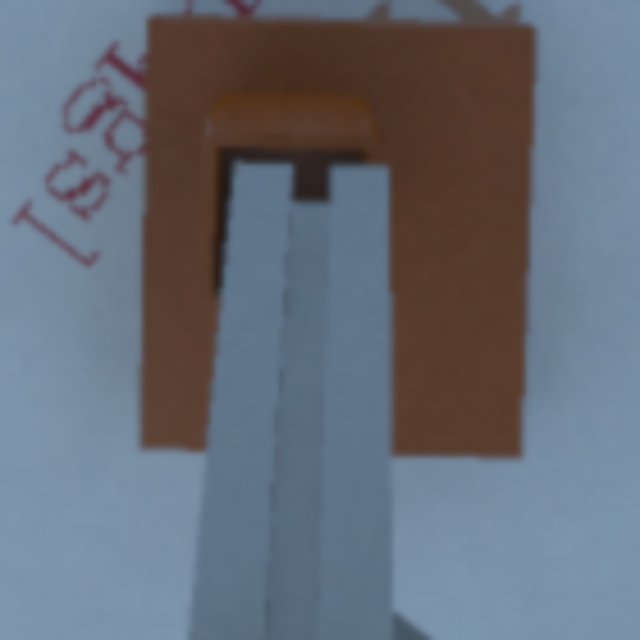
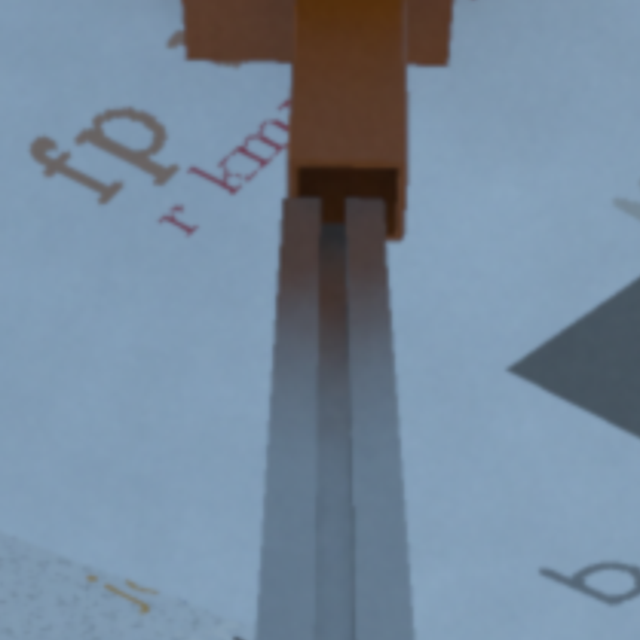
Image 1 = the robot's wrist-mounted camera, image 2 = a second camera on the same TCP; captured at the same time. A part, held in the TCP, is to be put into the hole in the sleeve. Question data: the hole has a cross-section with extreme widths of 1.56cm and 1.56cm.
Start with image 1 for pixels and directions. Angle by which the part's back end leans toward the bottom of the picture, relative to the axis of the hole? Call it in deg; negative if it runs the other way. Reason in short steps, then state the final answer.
Leading end at (310, 231)
50 mm back along its center line: (296, 538)
If it were straight, that would be at (313, 317)
The difference has a component of 230.7 px toward the bottom of the picture
At about 12.14 px/mm, that's 230.7 / 12.14 = 19.0 mm
Its back end leans asin(19.0 / 50) = 22° that way, so its leading end points toward the top of the picture
=> +22
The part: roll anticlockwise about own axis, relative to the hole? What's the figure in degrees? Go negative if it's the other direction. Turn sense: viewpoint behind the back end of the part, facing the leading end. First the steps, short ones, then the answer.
Across its leading end, its midline runs from (234, 229) to (385, 233)
Matched to the hole, that would run from (234, 229) to (385, 233)
So it's rolled about 0°
=> 0
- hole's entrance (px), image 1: (289, 223)
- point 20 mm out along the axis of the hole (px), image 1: (289, 251)
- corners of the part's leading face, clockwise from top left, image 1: (235, 163), (388, 167), (382, 297), (234, 293)
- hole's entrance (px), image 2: (346, 201)
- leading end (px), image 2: (332, 243)
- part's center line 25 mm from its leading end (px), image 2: (332, 324)
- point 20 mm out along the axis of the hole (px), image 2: (344, 302)
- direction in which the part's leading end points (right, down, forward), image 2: [-0.01, -0.42, 0.91]
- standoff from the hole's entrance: 8.4 mm
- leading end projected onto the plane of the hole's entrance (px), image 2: (333, 202)
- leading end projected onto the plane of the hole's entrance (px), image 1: (309, 220)
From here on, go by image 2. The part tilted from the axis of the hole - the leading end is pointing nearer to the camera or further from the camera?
further
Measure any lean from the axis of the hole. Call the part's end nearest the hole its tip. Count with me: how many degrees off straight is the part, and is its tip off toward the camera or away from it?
22 degrees, away from the camera.
